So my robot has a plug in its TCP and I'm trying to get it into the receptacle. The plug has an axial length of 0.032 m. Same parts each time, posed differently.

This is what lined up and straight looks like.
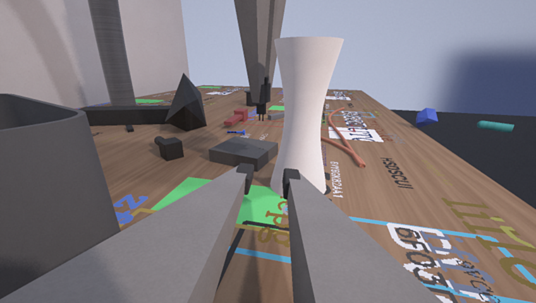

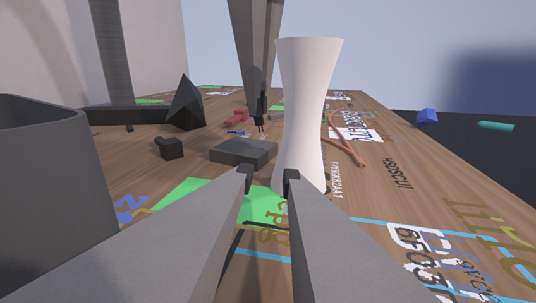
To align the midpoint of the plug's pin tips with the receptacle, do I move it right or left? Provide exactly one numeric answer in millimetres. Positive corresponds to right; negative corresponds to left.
-0.3
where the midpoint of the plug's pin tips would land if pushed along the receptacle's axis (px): (261, 148)
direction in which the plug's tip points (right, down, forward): [0.20, 0.96, 0.21]
